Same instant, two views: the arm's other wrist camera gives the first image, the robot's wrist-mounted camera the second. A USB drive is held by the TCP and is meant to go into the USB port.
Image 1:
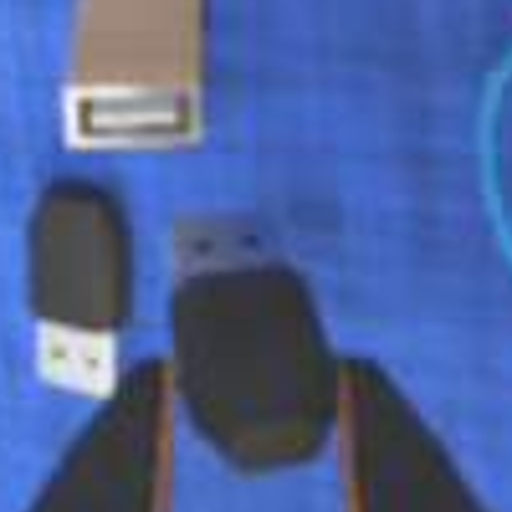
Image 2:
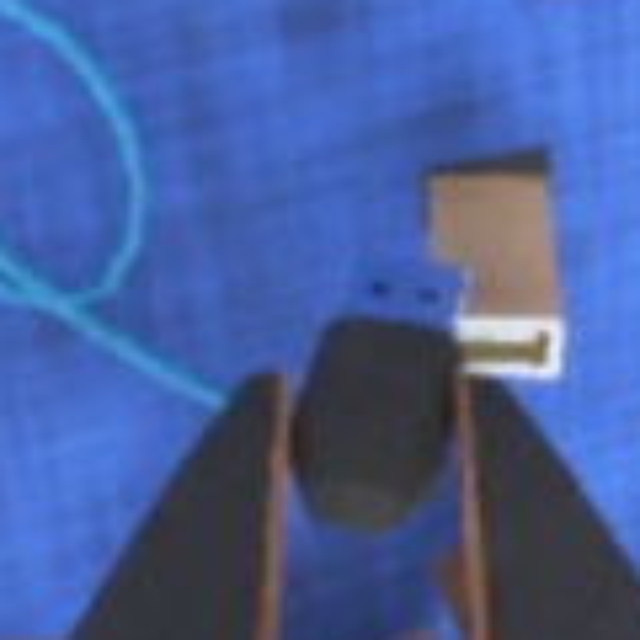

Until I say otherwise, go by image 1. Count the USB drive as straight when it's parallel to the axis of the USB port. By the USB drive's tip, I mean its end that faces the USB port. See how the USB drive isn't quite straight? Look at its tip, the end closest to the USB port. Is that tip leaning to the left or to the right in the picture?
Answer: Left
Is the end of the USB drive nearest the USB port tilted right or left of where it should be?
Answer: left
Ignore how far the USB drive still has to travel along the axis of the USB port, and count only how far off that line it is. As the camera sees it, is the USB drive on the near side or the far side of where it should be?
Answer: the far side
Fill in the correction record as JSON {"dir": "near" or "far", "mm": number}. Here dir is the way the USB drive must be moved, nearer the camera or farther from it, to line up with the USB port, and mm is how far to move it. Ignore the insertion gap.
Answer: {"dir": "near", "mm": 12.0}
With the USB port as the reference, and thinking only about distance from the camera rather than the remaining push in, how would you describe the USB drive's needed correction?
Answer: Closer to the camera
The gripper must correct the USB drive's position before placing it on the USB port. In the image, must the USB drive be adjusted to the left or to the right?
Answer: To the left
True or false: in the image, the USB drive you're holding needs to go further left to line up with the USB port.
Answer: True
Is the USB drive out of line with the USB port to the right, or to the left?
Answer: right
